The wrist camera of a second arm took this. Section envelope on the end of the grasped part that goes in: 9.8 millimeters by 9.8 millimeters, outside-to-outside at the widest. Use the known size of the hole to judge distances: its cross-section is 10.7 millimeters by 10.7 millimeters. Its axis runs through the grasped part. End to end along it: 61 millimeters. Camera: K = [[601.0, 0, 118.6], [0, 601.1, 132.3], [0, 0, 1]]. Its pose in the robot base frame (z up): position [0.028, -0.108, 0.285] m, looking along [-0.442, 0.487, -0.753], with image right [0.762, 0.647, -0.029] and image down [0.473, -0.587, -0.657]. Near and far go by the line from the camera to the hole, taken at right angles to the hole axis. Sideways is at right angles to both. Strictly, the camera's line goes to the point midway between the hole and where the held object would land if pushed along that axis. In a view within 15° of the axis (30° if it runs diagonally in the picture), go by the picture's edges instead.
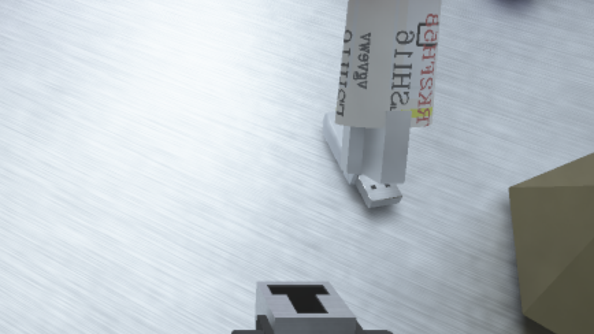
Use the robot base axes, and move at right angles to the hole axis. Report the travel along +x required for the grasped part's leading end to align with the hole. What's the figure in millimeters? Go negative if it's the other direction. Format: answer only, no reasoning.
-9

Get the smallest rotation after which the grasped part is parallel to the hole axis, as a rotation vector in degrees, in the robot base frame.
[0, 0, 0]

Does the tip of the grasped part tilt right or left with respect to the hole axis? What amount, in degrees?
0.0 degrees

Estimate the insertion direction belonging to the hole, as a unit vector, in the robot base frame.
[0.37, -0.47, -0.80]

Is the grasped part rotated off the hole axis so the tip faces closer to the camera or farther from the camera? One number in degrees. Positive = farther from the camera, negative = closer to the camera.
0.0
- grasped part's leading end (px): (378, 176)
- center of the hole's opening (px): (303, 298)
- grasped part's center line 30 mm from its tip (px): (393, 5)
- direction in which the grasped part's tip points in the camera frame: [0.00, 0.98, 0.21]
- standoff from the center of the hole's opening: 24 mm
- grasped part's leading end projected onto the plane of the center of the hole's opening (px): (366, 299)
